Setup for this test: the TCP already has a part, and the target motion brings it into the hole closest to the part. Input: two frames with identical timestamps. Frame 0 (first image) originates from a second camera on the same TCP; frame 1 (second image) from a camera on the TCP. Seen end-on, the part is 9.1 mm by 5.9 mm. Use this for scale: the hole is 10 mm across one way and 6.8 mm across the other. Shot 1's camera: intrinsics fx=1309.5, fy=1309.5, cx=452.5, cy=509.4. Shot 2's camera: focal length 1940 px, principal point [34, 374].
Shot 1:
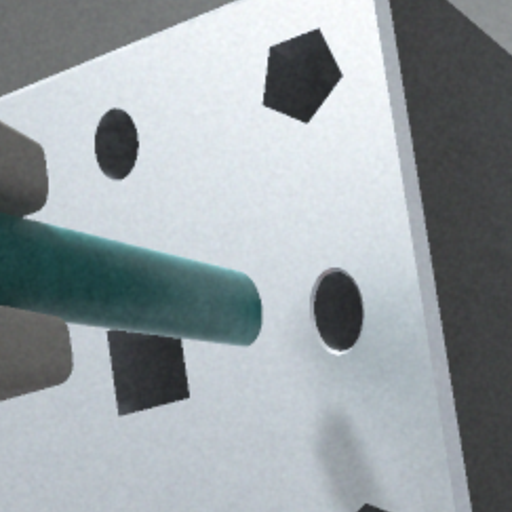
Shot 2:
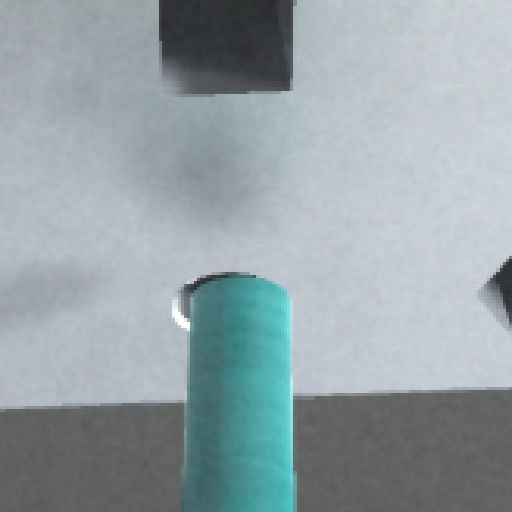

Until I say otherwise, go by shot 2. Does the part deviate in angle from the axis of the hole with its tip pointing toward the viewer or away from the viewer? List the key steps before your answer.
If it were straight, the part would be seen about 35° from end-on
It's seen about 40° from end-on
Its tail end leans 40 - 35 = 5° away from the viewer, so its tip points toward the viewer
Answer: Toward

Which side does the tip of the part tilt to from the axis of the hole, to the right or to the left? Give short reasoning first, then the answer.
Tip at [240, 299]
20 mm back along its center line: [238, 454]
If it were straight, that would be at [258, 438]
The difference has a component of 21.3 px to the left
At about 12.14 px/mm, that's 21.3 / 12.14 = 1.8 mm
Its tail end leans asin(1.8 / 20) = 5° that way, so its tip points to the right
Answer: Right

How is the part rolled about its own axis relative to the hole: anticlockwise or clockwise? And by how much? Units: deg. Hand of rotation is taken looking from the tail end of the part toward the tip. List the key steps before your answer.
Across its tip, its midline runs from [191, 299] to [290, 300]
Matched to the hole, that would run from [191, 299] to [290, 300]
So it's rolled about 0°
Answer: 0°

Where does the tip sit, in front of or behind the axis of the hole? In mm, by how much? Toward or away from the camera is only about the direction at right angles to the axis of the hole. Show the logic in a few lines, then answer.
Shot 2: tip at [240, 299], hole at [227, 304]
Shot 1: tip at [240, 308], hole at [336, 311]
Let g be the gap along the axis, d the offset away from shot 2's camera, and s the offset to the right in shot 2
s ≈ 1.3 mm
In shot 2 it looks -0.3 mm out along the axis: 0.58 g + 0.82 d = -0.3
In shot 1 it looks 10.9 mm out along the axis: 0.52 g - 0.71 d + 0.47 s = 10.9
Solving: g = 9.8 mm, d = -7.3 mm
Answer: 7.3 mm in front

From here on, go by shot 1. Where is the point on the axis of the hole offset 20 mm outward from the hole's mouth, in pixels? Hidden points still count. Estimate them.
[244, 283]

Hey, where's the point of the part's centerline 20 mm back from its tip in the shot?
[148, 291]

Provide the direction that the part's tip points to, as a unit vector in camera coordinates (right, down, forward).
[0.33, -0.05, 0.94]

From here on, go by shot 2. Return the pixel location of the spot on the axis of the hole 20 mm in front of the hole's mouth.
[242, 433]

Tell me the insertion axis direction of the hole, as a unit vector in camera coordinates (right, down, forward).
[0.01, -0.60, 0.80]

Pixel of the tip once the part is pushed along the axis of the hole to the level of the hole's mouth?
[233, 240]

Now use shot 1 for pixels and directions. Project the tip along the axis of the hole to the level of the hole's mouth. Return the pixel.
[285, 320]

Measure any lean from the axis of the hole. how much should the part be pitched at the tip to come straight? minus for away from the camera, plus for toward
+7°

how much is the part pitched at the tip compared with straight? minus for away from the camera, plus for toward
-7°
